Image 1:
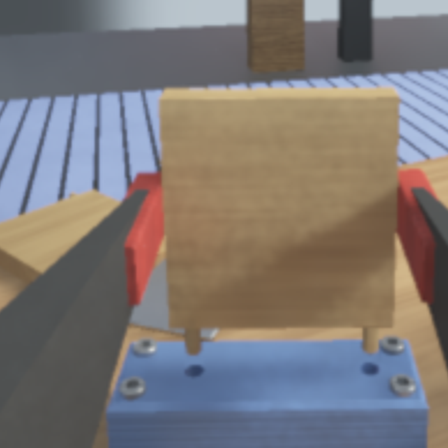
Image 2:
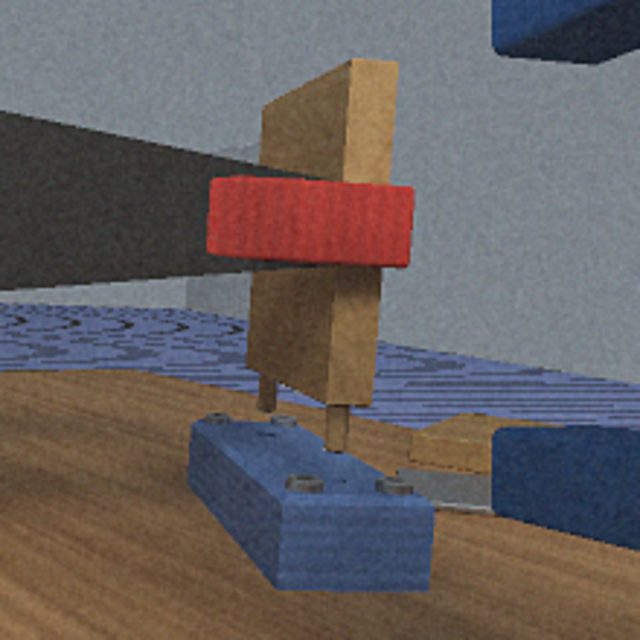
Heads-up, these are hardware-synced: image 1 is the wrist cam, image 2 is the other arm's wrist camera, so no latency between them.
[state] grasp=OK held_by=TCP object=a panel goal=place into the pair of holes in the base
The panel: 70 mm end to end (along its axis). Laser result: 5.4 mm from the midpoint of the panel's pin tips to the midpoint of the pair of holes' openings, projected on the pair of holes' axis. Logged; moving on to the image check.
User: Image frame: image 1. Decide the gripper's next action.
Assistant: It's lined up and straight, so push it straight in.

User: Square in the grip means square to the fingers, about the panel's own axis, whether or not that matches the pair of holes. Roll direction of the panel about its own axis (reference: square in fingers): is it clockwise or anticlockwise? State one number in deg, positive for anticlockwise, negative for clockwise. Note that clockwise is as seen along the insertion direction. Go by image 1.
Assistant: 0
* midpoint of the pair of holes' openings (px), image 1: (282, 369)
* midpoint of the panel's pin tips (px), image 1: (281, 351)
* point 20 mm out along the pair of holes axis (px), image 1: (281, 300)
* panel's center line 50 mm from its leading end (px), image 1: (279, 170)
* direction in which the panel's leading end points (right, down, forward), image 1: [0.01, 0.98, 0.21]
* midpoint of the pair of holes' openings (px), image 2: (295, 454)
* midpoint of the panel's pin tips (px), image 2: (297, 429)
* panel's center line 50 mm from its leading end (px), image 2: (314, 185)
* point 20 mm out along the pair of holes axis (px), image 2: (302, 359)
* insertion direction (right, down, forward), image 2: [-0.05, 0.99, 0.09]
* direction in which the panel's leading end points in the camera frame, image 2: [-0.05, 0.99, 0.09]
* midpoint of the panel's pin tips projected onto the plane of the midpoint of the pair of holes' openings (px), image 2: (295, 454)
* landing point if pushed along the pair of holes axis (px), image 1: (282, 369)

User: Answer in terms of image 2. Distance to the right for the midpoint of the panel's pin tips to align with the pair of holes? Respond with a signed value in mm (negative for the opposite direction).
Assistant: 0.0
